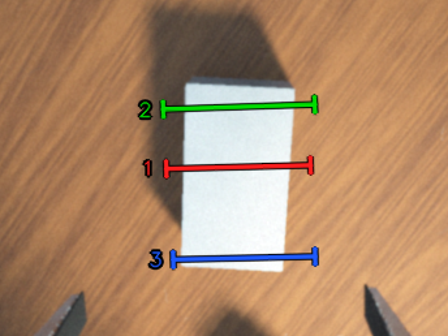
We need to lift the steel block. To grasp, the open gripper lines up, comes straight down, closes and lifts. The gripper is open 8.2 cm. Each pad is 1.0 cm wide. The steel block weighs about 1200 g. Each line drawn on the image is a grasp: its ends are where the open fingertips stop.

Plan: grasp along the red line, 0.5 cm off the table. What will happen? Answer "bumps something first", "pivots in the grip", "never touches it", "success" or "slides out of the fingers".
success
